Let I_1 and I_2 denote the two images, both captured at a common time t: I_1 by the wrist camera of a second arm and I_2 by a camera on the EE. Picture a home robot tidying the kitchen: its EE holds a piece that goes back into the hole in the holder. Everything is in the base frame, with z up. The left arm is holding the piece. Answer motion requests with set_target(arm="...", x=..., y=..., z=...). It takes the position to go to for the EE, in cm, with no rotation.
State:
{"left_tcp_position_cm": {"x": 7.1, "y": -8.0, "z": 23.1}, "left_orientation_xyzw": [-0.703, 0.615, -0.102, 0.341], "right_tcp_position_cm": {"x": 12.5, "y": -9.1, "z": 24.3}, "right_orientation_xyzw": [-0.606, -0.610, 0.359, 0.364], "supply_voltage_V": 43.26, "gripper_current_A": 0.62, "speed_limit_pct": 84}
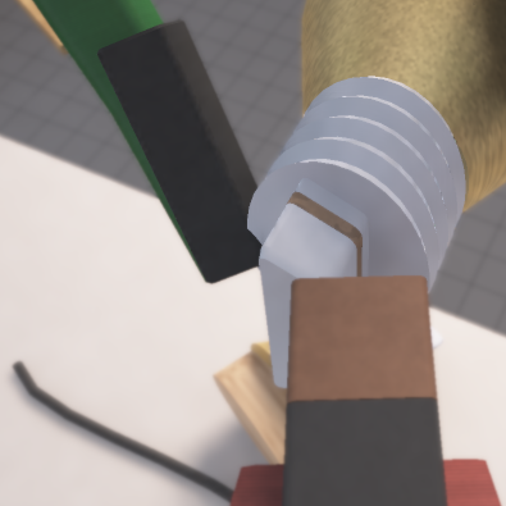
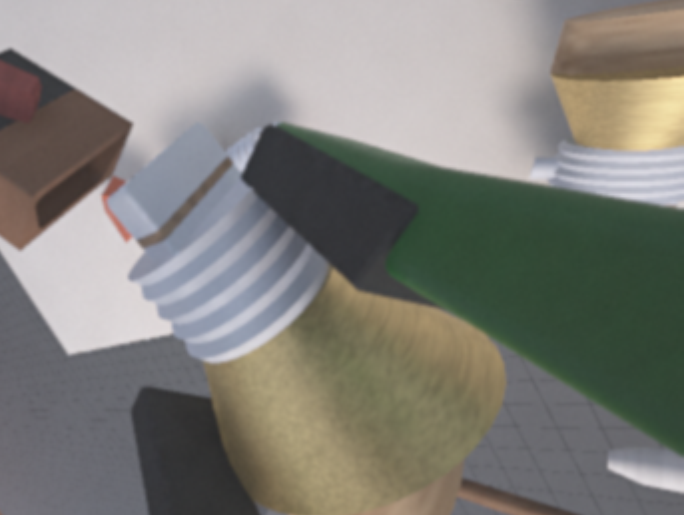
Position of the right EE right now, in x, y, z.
{"x": 12.5, "y": -9.1, "z": 24.3}

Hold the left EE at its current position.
set_target(arm="left", x=7.1, y=-8.0, z=23.1)

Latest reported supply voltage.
43.26 V
